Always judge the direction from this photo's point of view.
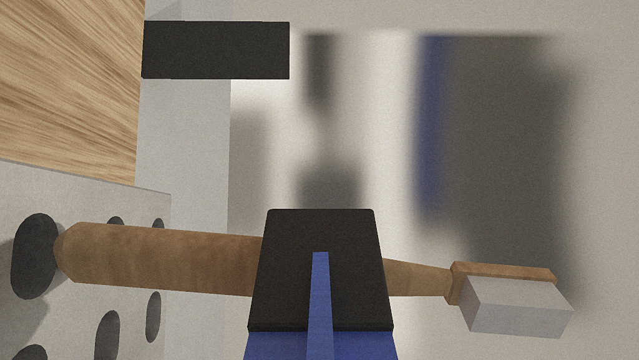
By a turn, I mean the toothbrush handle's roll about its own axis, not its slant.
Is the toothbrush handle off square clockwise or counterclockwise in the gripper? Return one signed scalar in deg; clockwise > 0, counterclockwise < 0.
11
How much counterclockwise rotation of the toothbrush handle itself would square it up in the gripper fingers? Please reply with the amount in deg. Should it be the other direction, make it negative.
11
